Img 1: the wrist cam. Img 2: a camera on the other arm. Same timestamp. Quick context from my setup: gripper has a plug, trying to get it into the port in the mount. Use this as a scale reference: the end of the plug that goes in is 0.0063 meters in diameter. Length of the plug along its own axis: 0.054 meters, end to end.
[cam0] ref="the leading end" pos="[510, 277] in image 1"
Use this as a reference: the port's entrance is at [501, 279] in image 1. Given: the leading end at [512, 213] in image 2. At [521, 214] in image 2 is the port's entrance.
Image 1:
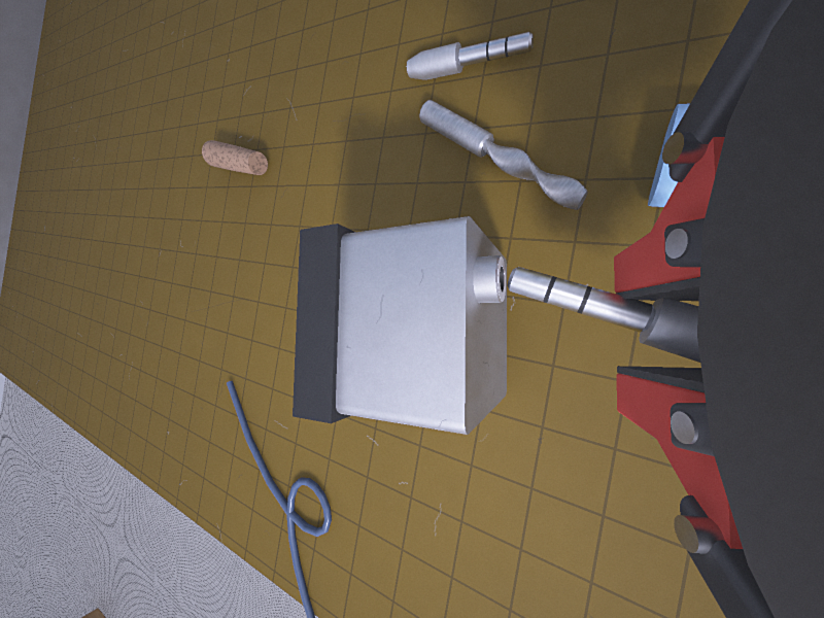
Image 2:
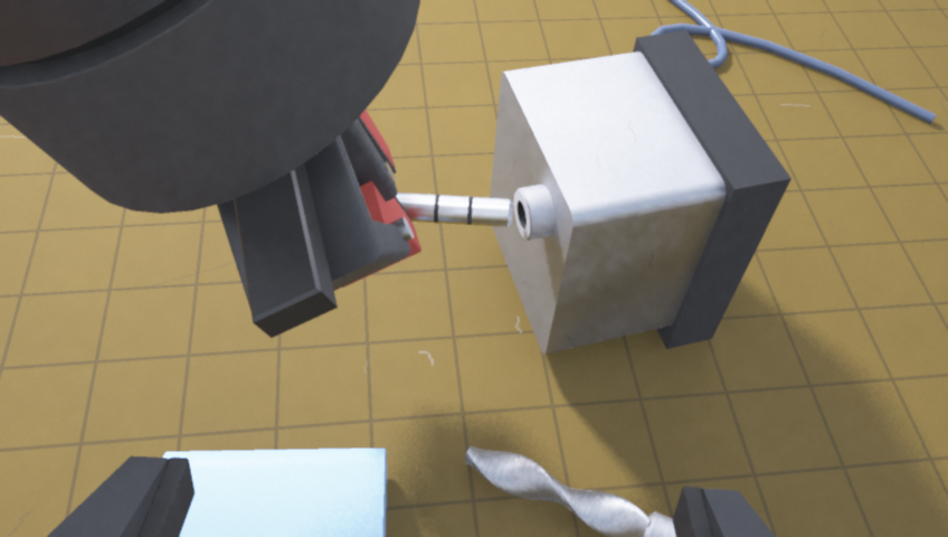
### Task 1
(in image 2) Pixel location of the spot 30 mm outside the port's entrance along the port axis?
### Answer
[392, 238]
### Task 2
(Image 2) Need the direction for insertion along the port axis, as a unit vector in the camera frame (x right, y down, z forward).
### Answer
[0.96, -0.19, 0.21]
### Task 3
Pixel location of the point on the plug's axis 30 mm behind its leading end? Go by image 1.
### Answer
[650, 319]
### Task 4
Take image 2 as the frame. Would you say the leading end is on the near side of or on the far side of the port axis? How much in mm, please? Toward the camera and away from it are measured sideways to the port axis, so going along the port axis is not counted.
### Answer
Near side, 1 mm
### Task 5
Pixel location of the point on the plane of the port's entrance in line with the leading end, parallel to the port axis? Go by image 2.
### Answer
[522, 211]
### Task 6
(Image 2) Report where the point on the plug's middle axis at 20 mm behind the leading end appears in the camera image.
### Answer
[424, 208]
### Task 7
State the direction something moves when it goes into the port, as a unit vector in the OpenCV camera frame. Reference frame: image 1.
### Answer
[-0.90, 0.01, 0.44]
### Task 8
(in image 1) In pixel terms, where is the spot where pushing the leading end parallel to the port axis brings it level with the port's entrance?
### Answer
[501, 278]
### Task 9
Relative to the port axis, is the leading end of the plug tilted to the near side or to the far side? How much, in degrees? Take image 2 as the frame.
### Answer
Near side, 15°
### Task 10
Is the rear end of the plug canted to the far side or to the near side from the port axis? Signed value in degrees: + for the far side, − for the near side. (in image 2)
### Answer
15
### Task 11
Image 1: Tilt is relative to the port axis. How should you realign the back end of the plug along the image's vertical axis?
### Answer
Tilt it up
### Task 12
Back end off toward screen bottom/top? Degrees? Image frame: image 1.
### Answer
Toward screen bottom, 20°
